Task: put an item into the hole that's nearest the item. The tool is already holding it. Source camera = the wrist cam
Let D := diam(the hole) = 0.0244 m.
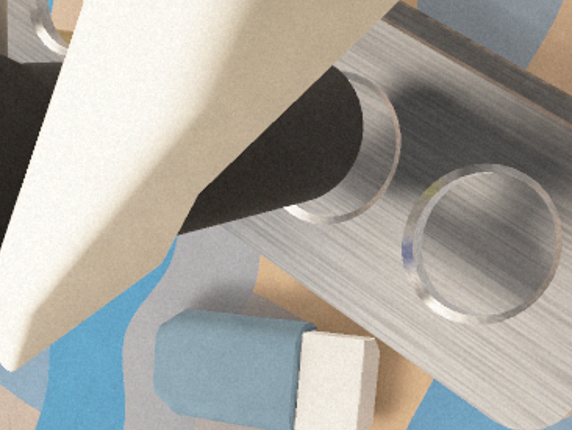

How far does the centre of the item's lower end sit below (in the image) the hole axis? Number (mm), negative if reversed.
-3
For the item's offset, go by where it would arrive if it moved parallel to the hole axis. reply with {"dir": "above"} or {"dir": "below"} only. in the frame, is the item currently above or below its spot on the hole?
{"dir": "above"}
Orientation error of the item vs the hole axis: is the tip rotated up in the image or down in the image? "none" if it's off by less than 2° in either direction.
Up
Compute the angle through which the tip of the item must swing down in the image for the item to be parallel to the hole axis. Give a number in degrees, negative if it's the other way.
5
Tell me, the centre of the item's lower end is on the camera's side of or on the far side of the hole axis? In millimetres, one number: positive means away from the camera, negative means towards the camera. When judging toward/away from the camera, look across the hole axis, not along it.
-5
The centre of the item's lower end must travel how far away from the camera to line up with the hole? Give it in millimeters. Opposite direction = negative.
5
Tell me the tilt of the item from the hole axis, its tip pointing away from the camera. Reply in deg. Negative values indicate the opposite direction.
5
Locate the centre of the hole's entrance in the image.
x=328, y=148
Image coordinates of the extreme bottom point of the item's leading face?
x=287, y=202
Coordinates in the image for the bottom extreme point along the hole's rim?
x=320, y=216
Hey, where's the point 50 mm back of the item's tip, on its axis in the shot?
x=143, y=152
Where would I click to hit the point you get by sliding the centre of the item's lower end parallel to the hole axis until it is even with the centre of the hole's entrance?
x=356, y=134
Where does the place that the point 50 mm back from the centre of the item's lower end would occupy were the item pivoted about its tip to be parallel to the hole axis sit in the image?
x=119, y=118
